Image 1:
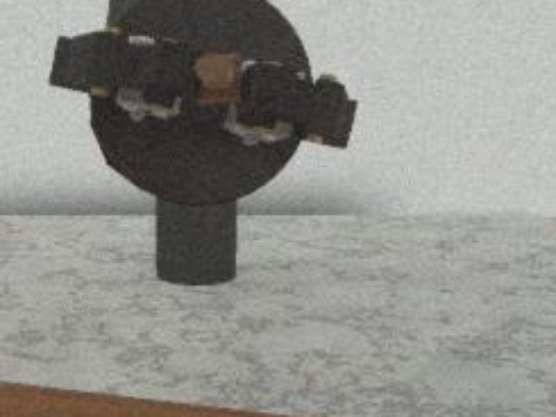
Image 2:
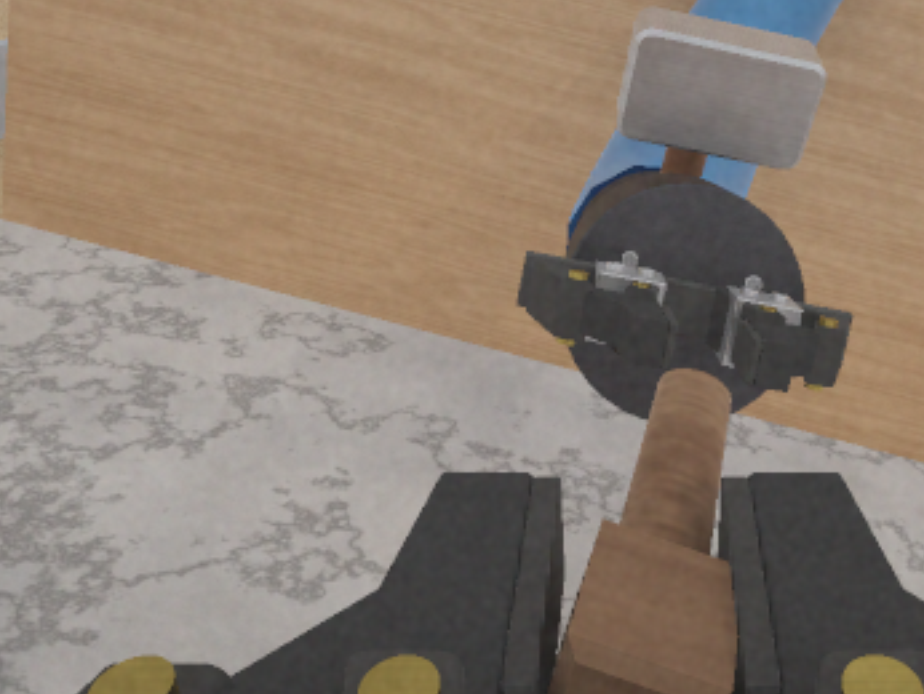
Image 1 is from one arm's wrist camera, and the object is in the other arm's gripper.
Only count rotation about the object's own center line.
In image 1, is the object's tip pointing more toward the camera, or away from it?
toward
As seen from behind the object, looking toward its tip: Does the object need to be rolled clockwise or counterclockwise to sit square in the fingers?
counterclockwise
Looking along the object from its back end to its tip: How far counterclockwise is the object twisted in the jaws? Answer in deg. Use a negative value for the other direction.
-16
